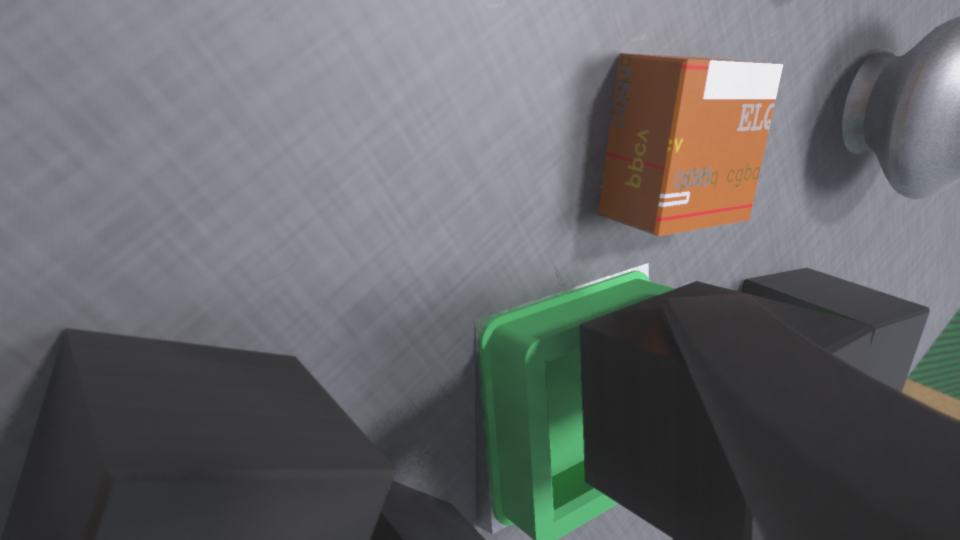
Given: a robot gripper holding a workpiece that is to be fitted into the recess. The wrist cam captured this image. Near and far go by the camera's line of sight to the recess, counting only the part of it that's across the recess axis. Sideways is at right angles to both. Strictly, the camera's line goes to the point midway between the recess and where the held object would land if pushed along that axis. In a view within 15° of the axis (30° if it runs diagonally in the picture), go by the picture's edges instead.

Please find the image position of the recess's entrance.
[614, 413]
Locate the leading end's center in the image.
[639, 377]
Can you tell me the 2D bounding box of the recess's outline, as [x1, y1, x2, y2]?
[550, 318, 667, 514]
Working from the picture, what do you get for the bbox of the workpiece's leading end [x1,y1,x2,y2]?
[579, 284, 690, 474]
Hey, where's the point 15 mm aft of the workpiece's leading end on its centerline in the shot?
[691, 399]
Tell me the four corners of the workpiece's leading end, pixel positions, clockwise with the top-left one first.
[579, 325], [690, 284], [688, 419], [584, 474]
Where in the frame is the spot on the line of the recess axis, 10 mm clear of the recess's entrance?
[644, 428]
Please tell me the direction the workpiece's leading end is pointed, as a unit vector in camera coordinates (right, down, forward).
[-0.58, -0.20, 0.79]
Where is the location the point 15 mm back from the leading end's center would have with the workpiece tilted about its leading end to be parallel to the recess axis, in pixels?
[691, 399]
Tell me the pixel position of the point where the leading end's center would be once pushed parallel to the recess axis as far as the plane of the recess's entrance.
[615, 367]
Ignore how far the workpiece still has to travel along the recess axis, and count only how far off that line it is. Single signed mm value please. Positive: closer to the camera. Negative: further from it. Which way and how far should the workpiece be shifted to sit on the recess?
-7
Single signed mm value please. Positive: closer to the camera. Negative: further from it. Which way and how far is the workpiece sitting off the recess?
7
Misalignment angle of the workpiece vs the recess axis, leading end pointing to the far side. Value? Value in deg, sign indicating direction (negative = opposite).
0
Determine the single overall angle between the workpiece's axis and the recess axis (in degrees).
0 degrees
